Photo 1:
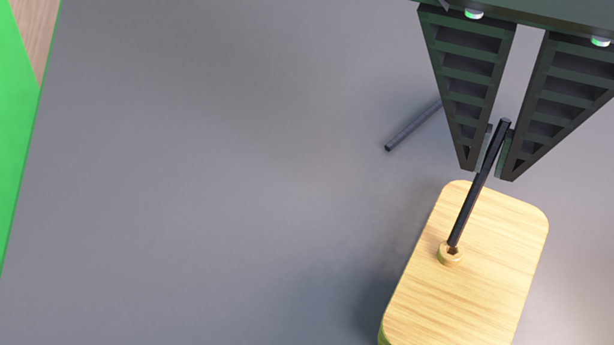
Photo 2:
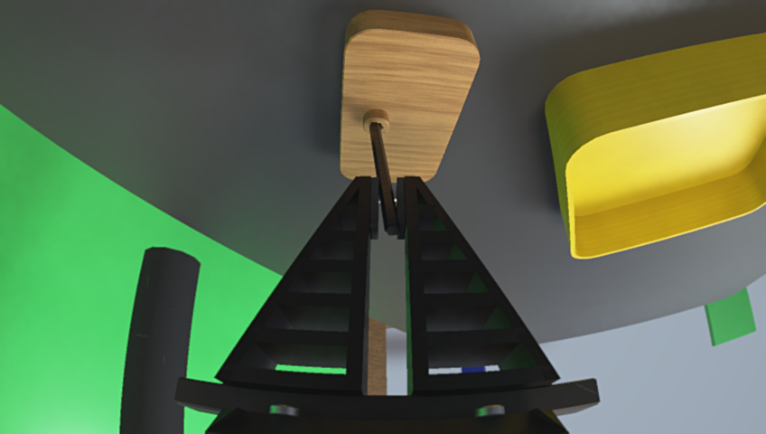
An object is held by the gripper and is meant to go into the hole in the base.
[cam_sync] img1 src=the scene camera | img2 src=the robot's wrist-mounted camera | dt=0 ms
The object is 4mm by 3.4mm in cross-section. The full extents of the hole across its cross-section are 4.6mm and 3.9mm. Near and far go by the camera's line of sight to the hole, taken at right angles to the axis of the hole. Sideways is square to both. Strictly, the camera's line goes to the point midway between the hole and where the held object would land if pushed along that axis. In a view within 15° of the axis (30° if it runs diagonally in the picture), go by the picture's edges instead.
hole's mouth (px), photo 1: (451, 249)
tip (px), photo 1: (451, 244)
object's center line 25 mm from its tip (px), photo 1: (475, 190)
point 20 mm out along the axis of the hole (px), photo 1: (462, 218)
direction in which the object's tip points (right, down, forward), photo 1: [-0.23, 0.81, 0.53]
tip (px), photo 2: (374, 125)
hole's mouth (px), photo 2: (376, 127)
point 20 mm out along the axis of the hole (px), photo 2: (376, 172)
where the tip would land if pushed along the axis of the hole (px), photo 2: (374, 124)
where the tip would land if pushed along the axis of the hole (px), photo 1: (450, 245)
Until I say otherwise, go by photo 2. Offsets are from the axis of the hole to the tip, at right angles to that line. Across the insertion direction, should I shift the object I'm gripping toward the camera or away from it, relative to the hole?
I should shift it away from the camera.
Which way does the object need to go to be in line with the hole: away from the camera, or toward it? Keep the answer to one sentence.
It needs to go away from the camera.
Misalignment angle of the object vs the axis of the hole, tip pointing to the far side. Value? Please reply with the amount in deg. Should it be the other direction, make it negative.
20
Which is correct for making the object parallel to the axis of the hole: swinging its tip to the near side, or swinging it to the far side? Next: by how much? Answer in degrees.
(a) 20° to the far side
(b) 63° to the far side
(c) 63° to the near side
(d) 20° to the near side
d
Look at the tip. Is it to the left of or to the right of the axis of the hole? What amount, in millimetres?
left, 0.7 mm
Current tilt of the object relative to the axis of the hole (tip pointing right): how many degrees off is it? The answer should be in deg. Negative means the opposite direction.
-5
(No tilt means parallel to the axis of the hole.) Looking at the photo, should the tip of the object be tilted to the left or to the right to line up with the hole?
To the right.
